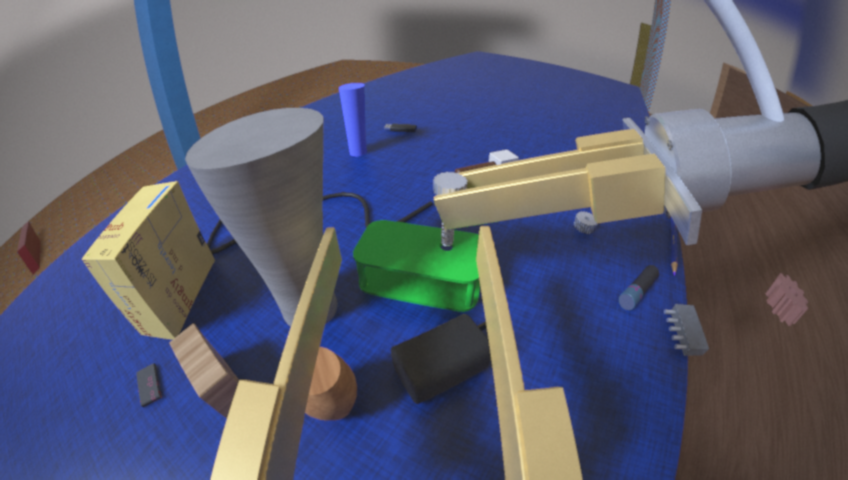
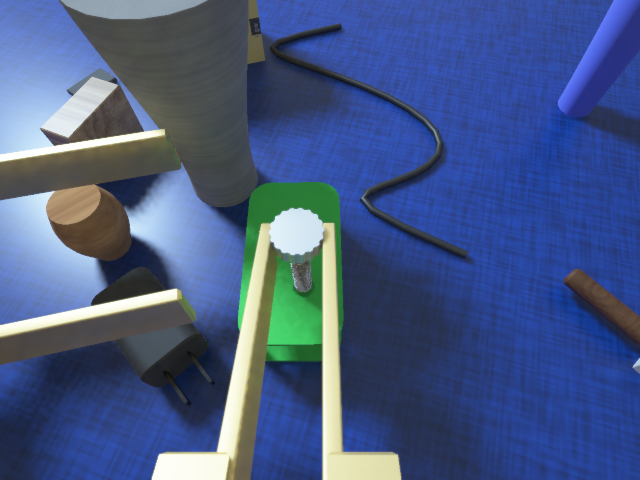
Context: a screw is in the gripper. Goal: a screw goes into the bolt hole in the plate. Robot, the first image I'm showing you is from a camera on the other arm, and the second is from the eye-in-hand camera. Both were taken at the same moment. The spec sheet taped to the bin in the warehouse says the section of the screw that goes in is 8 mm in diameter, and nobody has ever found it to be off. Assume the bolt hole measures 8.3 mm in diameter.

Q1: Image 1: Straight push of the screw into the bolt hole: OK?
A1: Yes. It's lined up and straight, so slide it straight in.
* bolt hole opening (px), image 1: x=447, y=245
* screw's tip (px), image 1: x=447, y=242
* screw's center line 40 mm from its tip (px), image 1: x=449, y=190
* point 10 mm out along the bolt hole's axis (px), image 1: x=447, y=234
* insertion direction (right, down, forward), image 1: [0.00, 0.76, 0.65]
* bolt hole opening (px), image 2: x=303, y=287
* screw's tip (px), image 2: x=303, y=284
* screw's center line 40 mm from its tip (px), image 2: x=297, y=240
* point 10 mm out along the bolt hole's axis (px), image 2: x=302, y=278
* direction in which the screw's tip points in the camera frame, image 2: [0.01, 0.49, 0.87]
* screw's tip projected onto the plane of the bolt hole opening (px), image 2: x=303, y=287
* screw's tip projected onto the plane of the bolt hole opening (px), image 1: x=446, y=246
